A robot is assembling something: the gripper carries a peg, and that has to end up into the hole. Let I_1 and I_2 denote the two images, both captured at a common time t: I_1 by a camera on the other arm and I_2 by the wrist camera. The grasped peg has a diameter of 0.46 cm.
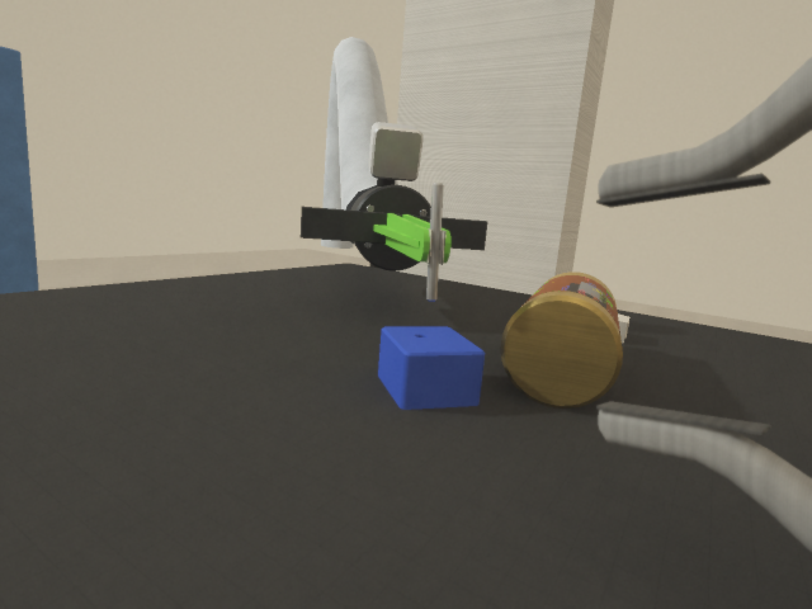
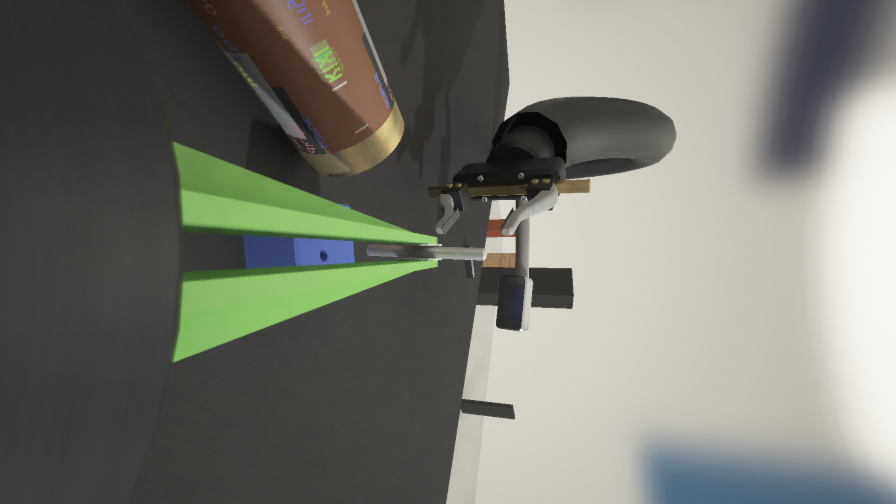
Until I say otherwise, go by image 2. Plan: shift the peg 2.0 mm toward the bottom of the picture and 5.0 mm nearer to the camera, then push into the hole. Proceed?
Yes. It's already straight, so go ahead.
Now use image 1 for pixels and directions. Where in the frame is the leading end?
(431, 300)
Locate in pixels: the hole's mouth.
(420, 335)
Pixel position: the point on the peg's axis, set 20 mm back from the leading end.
(434, 253)
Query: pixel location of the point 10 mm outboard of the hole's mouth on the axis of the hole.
(423, 313)
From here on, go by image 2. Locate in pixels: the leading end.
(367, 250)
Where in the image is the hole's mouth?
(324, 254)
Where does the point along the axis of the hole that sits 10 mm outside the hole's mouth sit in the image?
(346, 254)
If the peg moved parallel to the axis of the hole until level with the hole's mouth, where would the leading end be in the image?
(331, 250)
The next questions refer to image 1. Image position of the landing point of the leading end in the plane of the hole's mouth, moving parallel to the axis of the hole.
(427, 339)
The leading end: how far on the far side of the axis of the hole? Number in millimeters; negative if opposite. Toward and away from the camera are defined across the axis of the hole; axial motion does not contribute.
-4.4
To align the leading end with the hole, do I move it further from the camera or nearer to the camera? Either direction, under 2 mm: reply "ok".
Further
